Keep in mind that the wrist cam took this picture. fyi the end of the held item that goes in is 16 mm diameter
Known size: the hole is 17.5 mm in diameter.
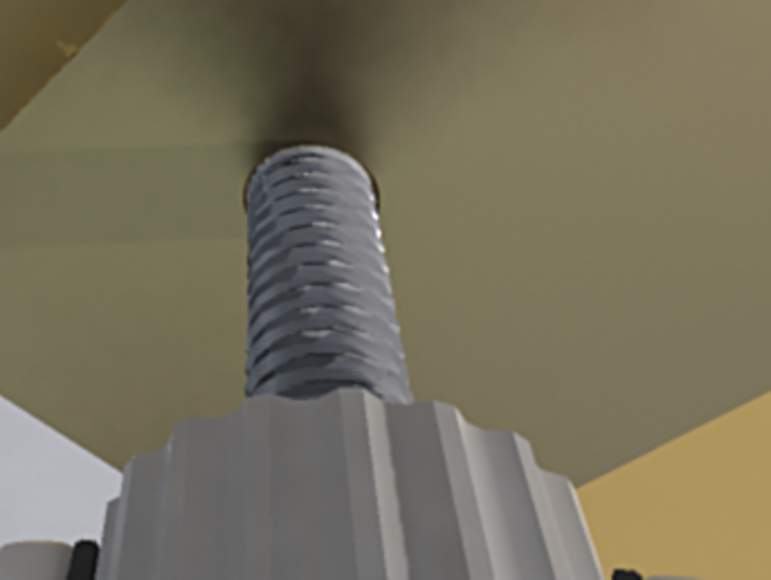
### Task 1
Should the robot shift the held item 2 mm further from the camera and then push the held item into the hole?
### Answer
Yes. It's already straight, so go ahead.

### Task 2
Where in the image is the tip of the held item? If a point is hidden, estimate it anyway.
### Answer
[310, 191]

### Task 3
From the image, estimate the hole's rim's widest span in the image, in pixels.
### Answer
138 px

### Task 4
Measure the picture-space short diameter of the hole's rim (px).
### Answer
106 px

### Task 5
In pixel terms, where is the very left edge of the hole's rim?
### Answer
[242, 200]

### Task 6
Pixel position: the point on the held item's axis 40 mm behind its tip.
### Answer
[340, 552]

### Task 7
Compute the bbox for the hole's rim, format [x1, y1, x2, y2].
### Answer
[242, 145, 379, 251]

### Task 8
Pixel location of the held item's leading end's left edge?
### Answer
[252, 192]

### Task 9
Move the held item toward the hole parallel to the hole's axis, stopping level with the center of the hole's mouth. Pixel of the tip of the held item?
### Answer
[309, 189]
